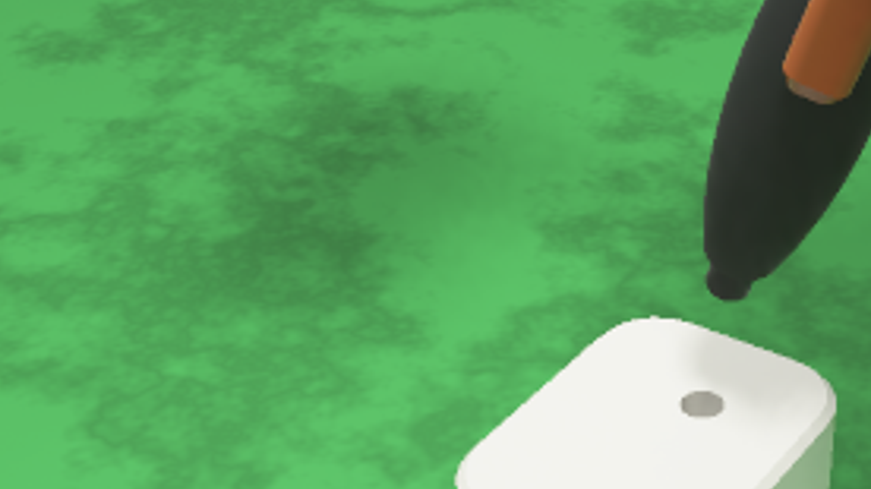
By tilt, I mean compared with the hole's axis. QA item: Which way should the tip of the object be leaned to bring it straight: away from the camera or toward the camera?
The tip should be leaned 14° toward the camera.

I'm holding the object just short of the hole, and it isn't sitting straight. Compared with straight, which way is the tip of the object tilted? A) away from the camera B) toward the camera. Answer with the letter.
A

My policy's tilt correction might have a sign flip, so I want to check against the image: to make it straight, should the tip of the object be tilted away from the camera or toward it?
The tip should be tilted toward the camera.

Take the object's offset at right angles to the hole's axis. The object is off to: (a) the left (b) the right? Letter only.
b

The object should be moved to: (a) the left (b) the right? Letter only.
a

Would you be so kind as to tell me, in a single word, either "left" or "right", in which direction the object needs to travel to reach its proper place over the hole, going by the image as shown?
left

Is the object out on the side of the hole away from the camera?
No

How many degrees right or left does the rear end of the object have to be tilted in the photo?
14° left.
